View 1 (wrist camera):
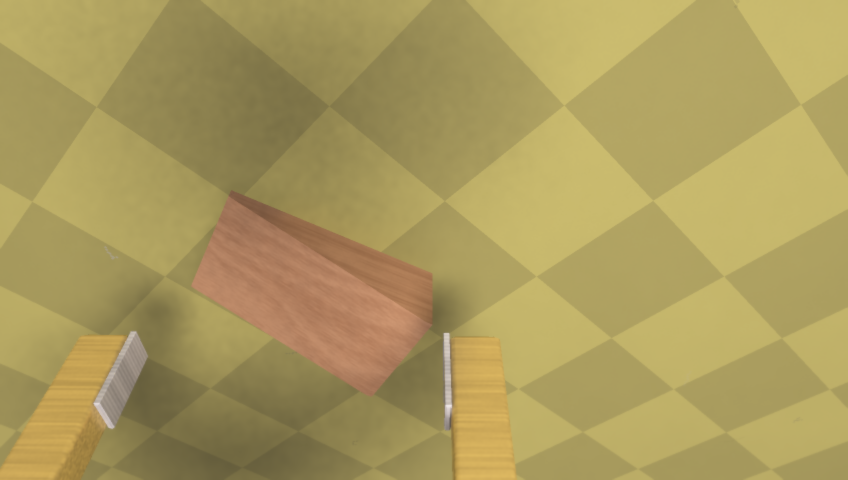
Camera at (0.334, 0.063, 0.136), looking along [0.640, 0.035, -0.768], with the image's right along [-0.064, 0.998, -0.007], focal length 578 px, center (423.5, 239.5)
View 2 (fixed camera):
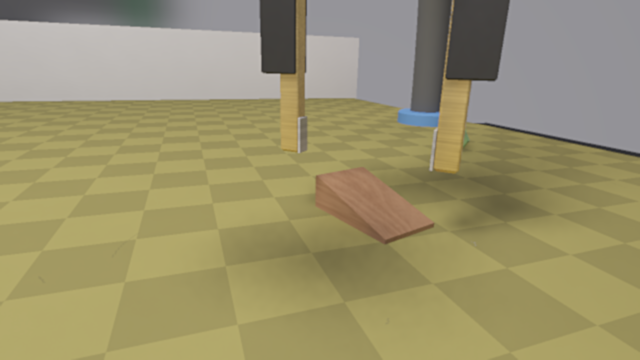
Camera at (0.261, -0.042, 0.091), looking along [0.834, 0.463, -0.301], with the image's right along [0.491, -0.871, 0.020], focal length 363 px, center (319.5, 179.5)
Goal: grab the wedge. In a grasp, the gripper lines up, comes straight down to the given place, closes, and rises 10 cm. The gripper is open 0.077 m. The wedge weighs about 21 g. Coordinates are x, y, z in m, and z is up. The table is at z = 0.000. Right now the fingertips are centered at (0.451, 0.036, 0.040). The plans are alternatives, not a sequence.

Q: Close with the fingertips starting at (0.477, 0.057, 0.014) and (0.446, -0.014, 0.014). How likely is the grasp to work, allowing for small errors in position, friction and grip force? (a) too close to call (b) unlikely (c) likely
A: b

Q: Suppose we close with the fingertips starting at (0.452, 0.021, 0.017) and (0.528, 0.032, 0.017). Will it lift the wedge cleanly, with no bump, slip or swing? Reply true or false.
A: false

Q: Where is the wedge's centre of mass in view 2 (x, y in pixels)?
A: (362, 200)

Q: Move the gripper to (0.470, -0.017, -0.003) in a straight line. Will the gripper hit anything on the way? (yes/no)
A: yes
